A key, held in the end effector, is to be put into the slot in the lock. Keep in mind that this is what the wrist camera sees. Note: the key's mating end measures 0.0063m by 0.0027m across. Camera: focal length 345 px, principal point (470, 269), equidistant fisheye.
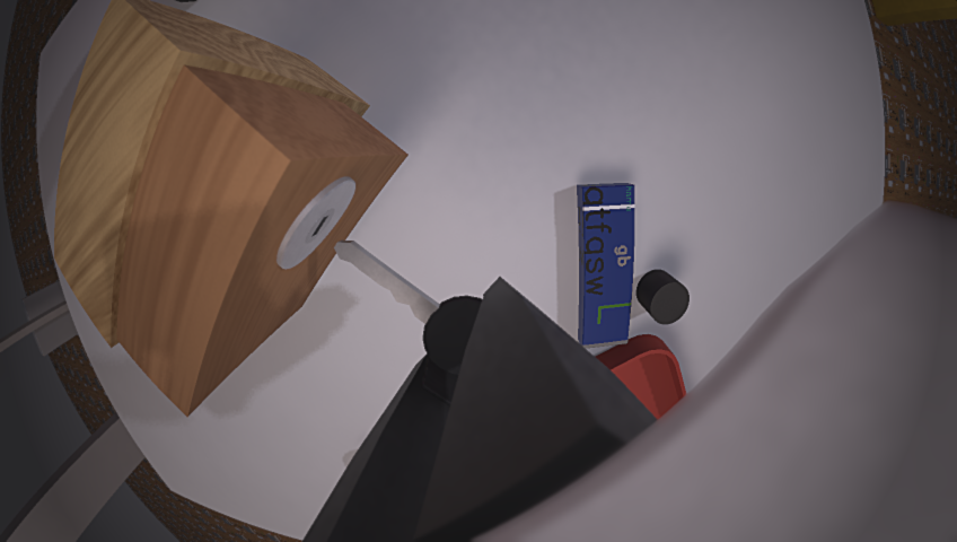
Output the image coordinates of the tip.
(337, 244)
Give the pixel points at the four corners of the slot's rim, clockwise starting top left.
(323, 217), (328, 215), (316, 234), (311, 237)
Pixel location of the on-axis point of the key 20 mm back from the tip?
(396, 287)
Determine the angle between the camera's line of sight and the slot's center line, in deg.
76
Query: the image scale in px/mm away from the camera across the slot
0.9
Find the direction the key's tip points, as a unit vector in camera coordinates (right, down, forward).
[-0.79, -0.59, -0.15]
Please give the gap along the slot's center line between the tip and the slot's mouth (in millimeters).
7.1
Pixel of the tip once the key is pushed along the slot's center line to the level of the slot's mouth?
(318, 227)
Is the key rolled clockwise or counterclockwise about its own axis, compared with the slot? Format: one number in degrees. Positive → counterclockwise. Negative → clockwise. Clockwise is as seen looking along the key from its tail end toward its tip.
-2
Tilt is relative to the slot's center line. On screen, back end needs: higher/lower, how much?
Lower, 3°
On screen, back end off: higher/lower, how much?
Higher, 3°
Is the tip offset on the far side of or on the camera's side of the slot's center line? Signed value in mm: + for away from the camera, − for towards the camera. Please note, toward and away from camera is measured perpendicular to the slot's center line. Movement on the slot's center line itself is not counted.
0.1
